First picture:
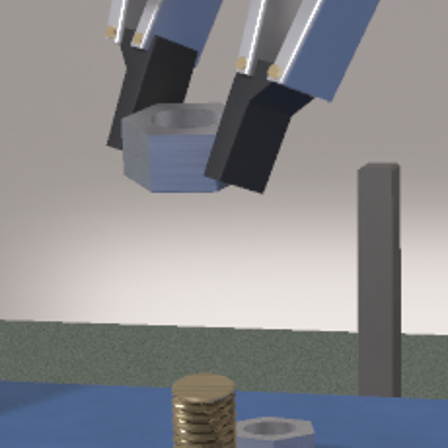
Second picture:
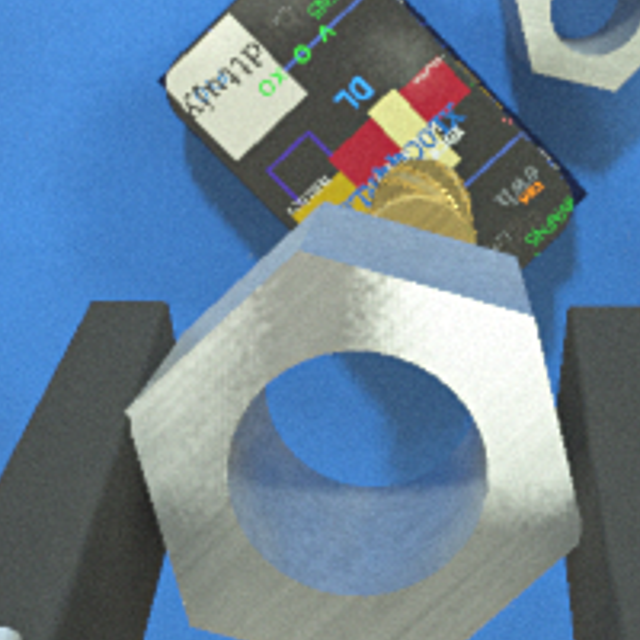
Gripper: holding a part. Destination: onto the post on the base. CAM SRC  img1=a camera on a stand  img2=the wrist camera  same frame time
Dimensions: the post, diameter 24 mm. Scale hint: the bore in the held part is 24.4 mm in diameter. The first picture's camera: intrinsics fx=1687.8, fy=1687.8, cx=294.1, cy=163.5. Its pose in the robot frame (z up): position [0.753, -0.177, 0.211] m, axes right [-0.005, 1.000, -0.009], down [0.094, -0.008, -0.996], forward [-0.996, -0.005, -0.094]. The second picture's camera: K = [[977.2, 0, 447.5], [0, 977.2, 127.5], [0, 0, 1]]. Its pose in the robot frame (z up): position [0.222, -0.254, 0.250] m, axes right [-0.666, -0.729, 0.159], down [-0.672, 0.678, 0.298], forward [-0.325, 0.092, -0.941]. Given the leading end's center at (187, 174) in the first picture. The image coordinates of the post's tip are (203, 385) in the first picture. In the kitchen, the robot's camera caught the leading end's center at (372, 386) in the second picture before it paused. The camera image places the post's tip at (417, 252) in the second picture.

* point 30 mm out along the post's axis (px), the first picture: (201, 310)
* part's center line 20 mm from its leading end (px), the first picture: (186, 119)
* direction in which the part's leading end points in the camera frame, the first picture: [0.01, 0.95, 0.31]
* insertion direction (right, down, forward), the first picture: [0.01, 0.95, 0.31]
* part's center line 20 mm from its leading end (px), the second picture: (358, 473)
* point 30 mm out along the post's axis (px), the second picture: (413, 299)
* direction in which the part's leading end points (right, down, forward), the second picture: [-0.01, -0.14, 0.99]
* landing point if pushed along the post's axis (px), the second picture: (400, 214)
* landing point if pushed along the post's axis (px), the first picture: (194, 395)
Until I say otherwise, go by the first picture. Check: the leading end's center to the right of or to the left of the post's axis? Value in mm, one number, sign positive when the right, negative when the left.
-3
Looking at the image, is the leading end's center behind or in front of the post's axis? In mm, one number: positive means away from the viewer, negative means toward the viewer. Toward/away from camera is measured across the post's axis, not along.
-8
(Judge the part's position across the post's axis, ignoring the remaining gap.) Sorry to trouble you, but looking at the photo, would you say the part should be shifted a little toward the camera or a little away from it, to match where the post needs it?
away
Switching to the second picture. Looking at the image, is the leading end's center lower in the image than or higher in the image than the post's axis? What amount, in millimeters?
higher, 8 mm
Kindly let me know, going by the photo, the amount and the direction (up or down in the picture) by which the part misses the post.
Up, 8 mm
